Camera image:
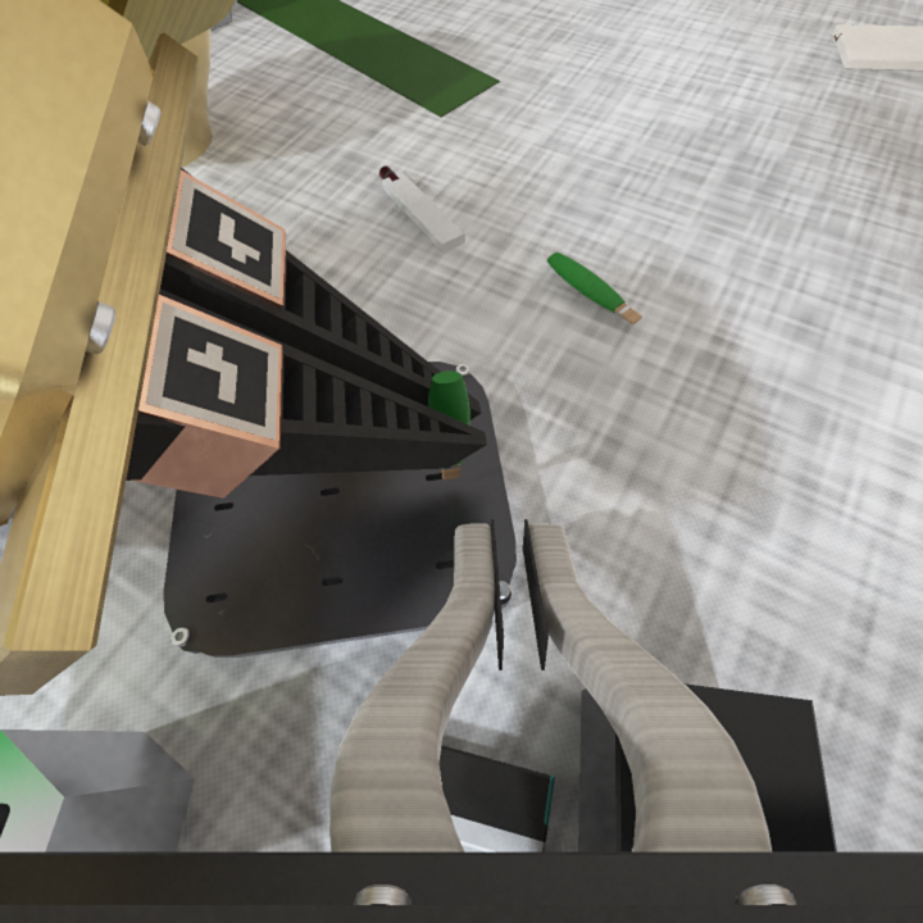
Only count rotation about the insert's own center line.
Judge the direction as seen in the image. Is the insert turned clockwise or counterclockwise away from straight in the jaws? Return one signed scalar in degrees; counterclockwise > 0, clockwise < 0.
2
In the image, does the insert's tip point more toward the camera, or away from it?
away
